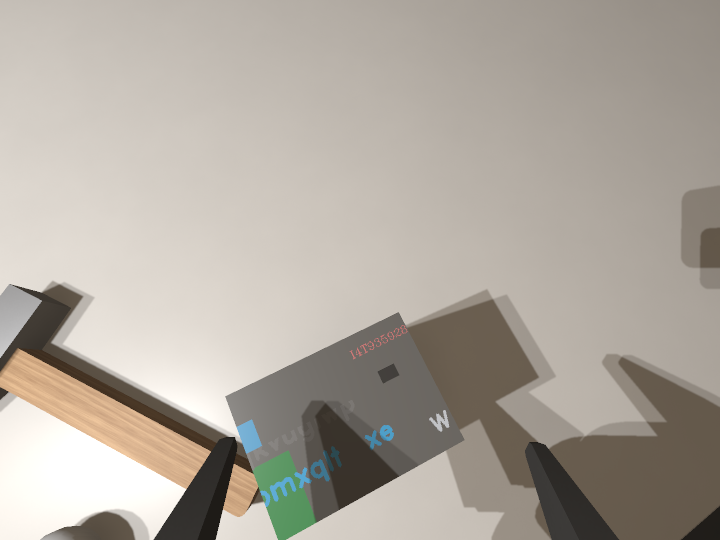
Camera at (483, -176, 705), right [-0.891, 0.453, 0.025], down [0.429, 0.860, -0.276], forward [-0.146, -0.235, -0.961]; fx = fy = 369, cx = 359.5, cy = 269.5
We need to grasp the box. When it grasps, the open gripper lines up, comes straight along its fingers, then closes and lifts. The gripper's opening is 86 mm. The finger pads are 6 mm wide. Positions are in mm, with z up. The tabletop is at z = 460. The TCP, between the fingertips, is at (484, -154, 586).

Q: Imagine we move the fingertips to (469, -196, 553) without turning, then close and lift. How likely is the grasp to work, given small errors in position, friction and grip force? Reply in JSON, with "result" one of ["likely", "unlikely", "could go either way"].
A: {"result": "unlikely"}
